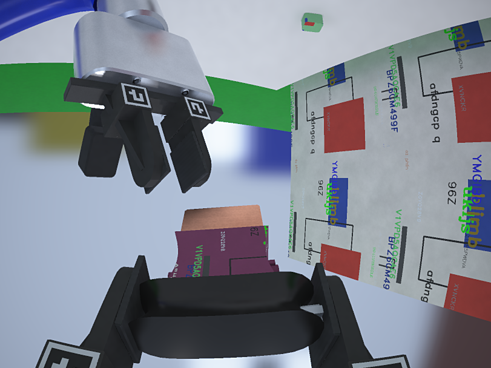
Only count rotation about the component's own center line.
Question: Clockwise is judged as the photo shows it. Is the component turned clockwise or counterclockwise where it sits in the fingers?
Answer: Counterclockwise
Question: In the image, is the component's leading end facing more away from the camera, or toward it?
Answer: Away
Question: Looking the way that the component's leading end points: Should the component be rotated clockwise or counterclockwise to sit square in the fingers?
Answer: Clockwise
